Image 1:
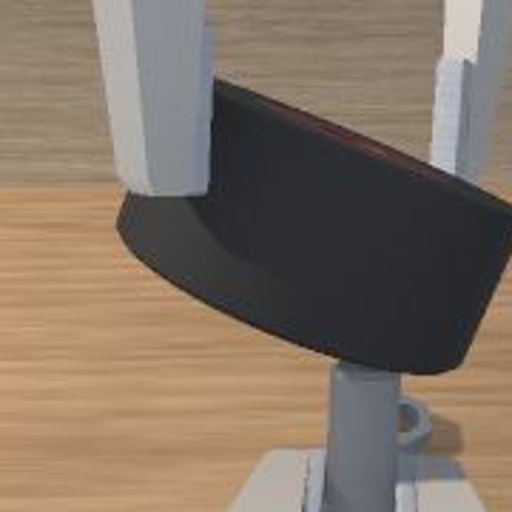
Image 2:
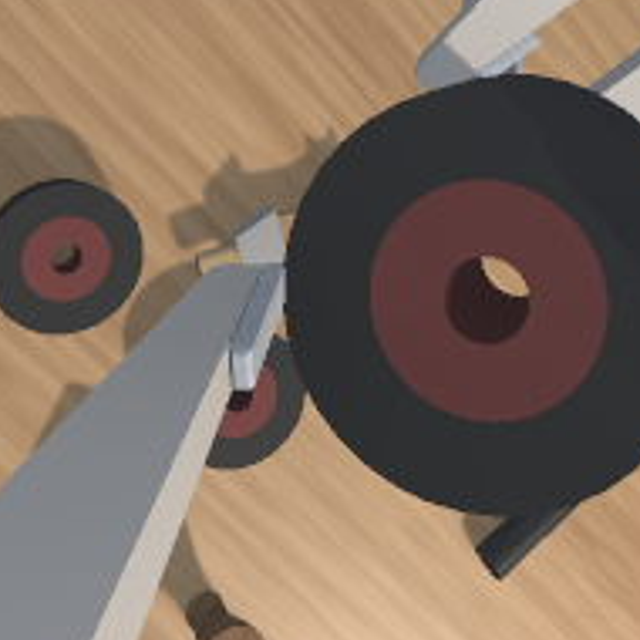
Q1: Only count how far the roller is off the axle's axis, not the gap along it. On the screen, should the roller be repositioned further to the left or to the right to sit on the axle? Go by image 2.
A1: It should be repositioned further to the left.
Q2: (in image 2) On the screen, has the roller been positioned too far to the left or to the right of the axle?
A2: It has been positioned too far to the right.
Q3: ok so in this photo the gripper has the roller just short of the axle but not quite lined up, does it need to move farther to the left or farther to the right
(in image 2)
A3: farther to the left
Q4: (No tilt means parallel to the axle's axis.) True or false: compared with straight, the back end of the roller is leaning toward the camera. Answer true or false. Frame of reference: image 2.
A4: true
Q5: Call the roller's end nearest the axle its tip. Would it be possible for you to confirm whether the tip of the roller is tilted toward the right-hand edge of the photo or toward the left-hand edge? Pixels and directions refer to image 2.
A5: It is tilted toward the right-hand edge.
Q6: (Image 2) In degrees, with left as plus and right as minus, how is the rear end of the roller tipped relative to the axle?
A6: +11°
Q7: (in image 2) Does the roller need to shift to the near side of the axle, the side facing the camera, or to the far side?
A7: near
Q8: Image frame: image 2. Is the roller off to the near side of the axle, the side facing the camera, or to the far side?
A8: far
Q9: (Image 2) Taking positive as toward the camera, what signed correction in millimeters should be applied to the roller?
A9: +9 mm
